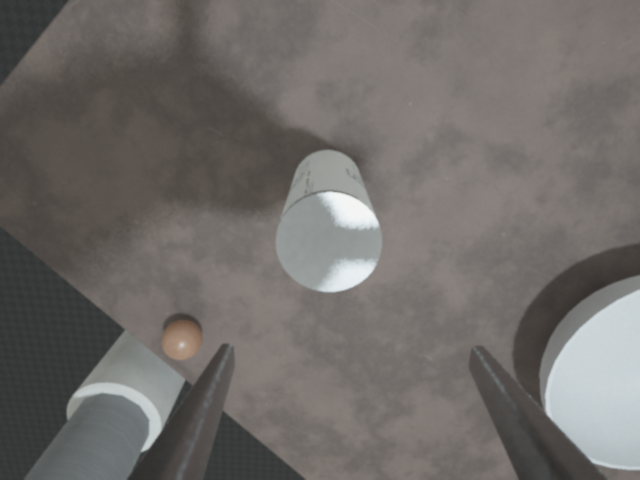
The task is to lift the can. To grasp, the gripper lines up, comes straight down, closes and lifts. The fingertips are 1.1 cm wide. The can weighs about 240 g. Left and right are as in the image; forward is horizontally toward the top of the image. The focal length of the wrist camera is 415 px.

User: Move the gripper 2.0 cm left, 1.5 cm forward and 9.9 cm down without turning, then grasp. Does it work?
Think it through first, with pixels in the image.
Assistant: Open fingertips: (233, 224) and (381, 225)
Their height above the table: 10.5 cm
Way in: clear.
The fingers overlap it by 2.9 cm from their tips.
Width at the pads: 5.5 cm
Once gripped, the pads press on it head-on.
Weight: about 240 g
Center of mass: (327, 206), 0.1 cm horizontally from the middle of where it's gripped
The pads can hold that.
Answer: Yes

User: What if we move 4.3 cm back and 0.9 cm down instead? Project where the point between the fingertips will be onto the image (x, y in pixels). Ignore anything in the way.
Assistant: (347, 429)

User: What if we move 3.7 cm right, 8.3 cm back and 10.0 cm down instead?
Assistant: (395, 368)

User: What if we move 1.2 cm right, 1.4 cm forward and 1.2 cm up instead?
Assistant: (393, 344)

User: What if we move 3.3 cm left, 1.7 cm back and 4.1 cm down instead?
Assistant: (272, 332)
